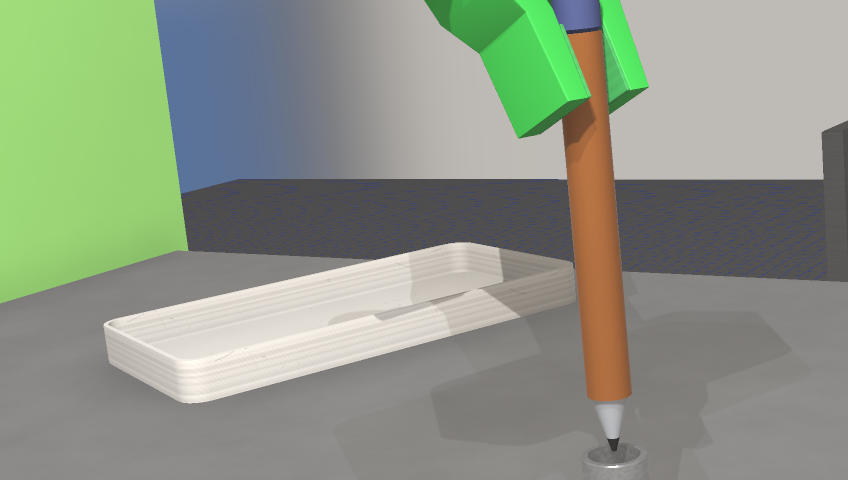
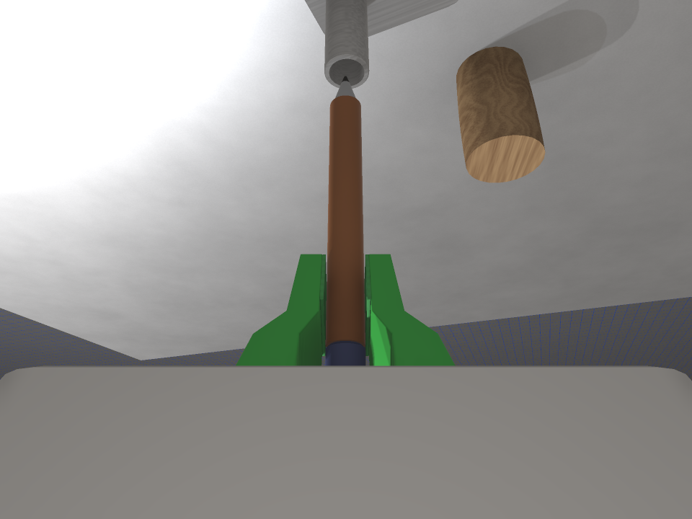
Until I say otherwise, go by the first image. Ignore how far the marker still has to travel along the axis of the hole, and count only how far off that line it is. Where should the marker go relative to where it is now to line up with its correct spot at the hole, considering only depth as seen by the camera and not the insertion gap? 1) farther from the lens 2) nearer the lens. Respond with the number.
1
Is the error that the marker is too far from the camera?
No
